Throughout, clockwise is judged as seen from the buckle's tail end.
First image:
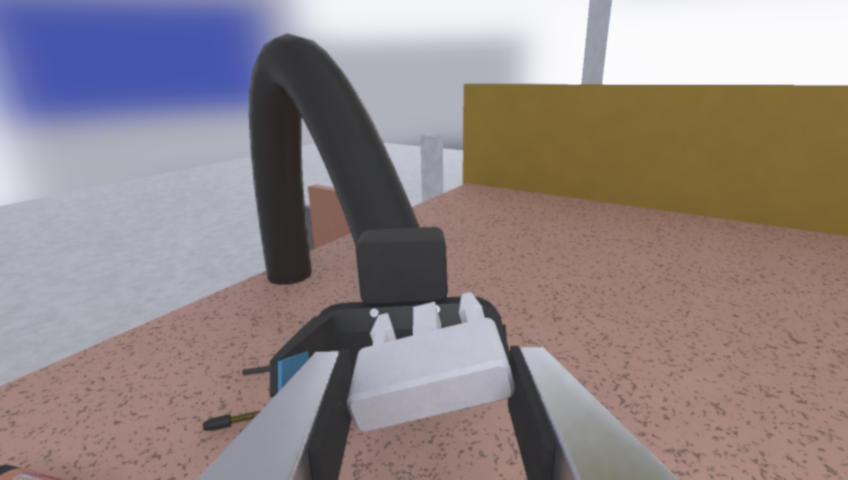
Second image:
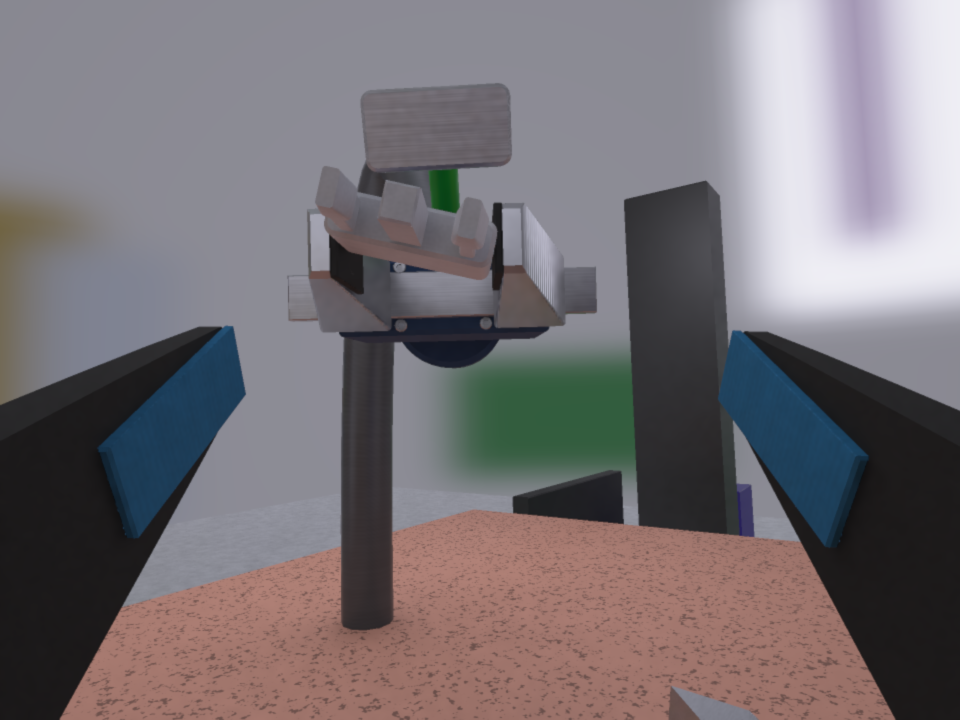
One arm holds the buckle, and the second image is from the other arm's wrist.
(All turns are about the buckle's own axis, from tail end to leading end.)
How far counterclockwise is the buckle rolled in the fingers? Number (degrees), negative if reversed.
14
